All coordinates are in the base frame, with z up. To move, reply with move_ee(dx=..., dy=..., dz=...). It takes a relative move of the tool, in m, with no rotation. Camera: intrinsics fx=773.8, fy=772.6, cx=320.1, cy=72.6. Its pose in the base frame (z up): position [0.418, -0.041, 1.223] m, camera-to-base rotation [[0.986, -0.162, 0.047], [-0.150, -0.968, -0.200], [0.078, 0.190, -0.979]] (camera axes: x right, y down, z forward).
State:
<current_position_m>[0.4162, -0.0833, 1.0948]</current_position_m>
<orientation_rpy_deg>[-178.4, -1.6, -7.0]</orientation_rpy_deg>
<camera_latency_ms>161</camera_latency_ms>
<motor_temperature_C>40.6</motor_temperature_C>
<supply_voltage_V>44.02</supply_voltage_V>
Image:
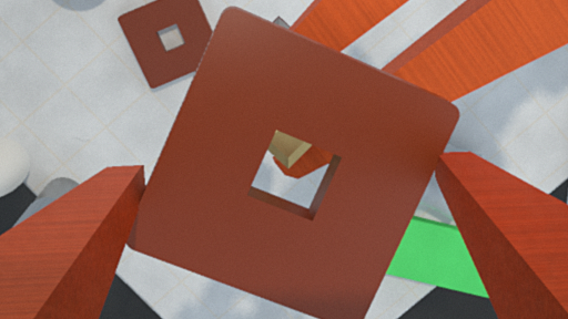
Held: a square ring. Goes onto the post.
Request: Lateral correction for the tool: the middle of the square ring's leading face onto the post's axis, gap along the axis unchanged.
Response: move_ee(dx=-0.0001, dy=0.0016, dz=0.0000)
